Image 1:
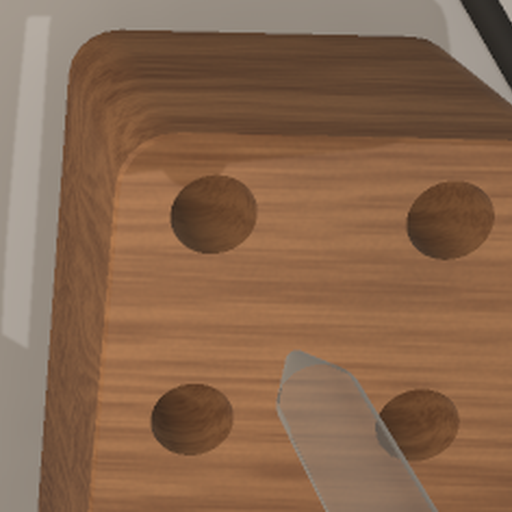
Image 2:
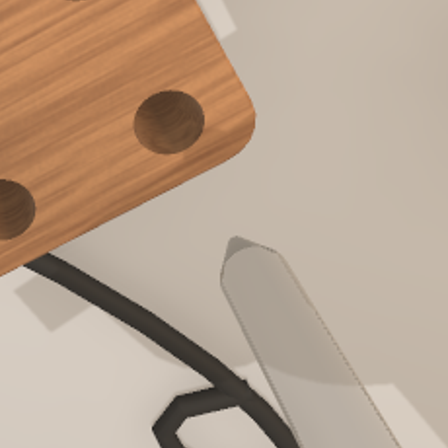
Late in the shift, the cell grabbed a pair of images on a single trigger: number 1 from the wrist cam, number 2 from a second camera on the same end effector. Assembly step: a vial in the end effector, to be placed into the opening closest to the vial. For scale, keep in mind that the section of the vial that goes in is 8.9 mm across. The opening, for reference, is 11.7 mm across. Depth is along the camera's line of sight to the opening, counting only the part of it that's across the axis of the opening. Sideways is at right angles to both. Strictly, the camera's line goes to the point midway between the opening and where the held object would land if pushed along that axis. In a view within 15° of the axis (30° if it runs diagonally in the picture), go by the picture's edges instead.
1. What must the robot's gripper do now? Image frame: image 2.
It's lined up and straight, so slide it straight in.
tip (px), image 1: (296, 359)
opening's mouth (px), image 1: (213, 214)
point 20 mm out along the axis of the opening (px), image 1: (254, 288)
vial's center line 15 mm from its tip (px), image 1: (342, 442)
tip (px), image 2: (236, 243)
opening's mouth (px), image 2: (169, 122)
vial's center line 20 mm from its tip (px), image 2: (287, 335)
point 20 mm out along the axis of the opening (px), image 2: (202, 182)
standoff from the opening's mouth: 36.1 mm
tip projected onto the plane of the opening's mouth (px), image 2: (169, 124)
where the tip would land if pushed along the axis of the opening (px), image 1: (214, 213)
